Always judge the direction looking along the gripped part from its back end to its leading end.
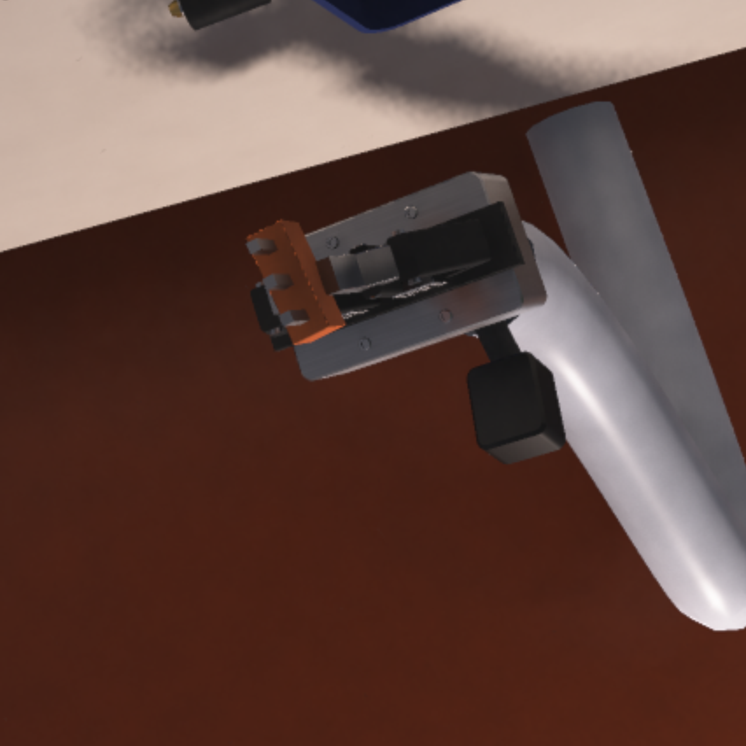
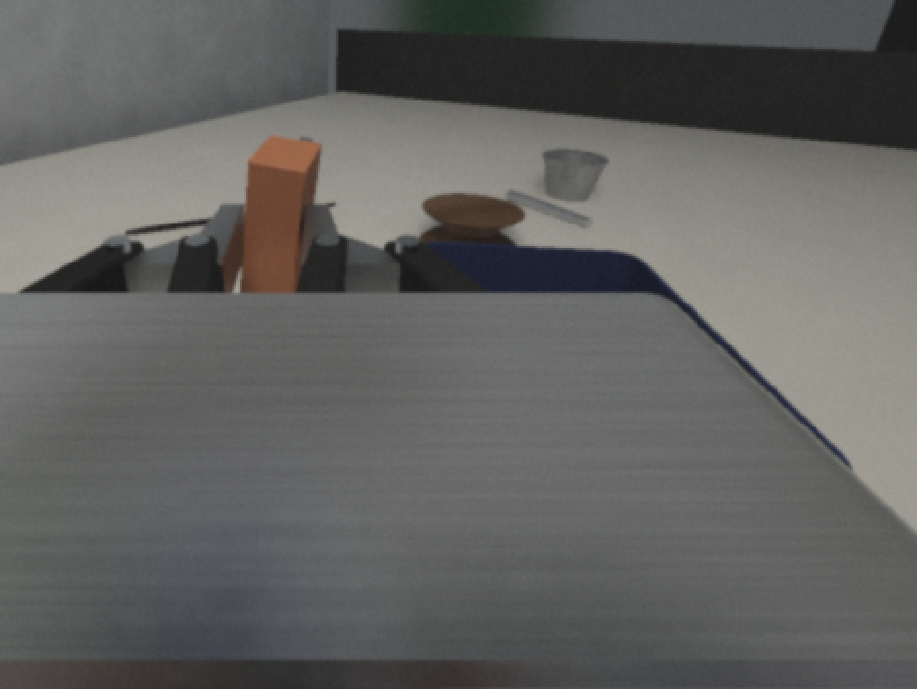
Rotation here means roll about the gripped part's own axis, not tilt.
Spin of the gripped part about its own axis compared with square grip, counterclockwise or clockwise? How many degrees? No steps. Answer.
clockwise, 7°
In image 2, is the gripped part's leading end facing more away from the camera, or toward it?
away
